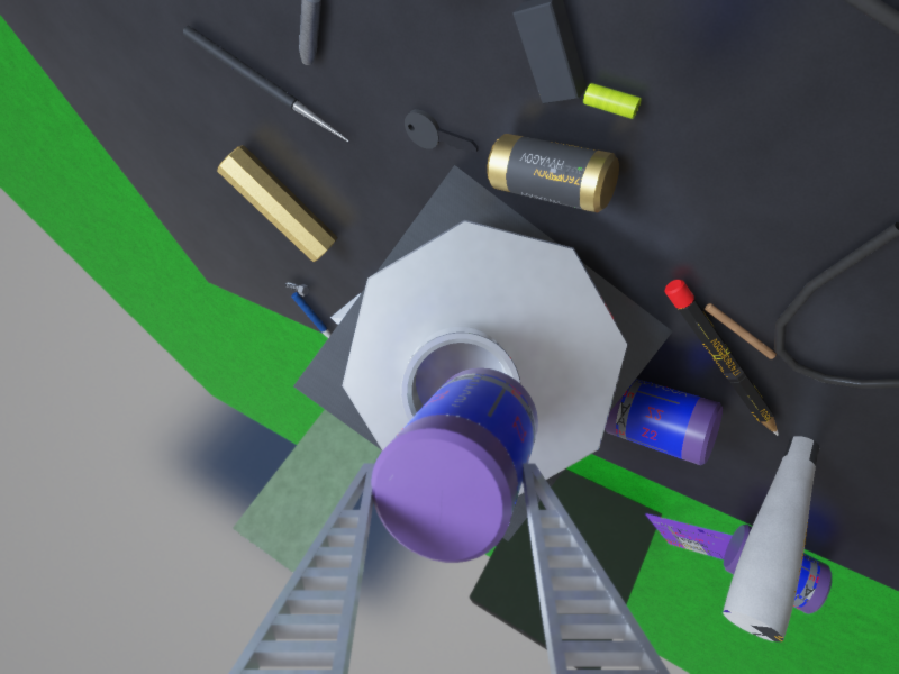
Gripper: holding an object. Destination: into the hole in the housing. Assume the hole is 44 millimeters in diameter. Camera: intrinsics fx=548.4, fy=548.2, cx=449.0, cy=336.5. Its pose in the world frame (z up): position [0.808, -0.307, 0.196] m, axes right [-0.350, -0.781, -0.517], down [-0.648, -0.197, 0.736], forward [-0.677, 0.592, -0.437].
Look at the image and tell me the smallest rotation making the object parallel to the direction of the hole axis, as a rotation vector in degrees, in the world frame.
[14, 9, -7]

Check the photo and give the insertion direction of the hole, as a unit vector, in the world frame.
[-0.62, 0.61, -0.50]

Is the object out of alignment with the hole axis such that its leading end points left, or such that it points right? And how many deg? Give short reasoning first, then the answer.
Leading end at (485, 417)
50 mm back along its center line: (447, 482)
If it were straight, that would be at (497, 460)
The difference has a component of 49.5 px left
At about 3.66 px/mm, that's 49.5 / 3.66 = 13.5 mm
Its back end leans asin(13.5 / 50) = 16° that way, so its leading end points right
Answer: right, 16°

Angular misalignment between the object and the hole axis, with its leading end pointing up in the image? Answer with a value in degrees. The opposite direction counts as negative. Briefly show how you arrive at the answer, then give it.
Leading end at (485, 417)
50 mm back along its center line: (447, 482)
If it were straight, that would be at (497, 460)
The difference has a component of 24.7 px down in the image
At about 3.56 px/mm, that's 24.7 / 3.56 = 6.9 mm
Its back end leans asin(6.9 / 50) = 8° that way, so its leading end points up in the image
Answer: 8
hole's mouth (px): (461, 392)
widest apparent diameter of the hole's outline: 99 px
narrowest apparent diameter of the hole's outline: 97 px
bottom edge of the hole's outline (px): (460, 440)
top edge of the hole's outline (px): (461, 343)
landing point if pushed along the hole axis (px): (478, 393)
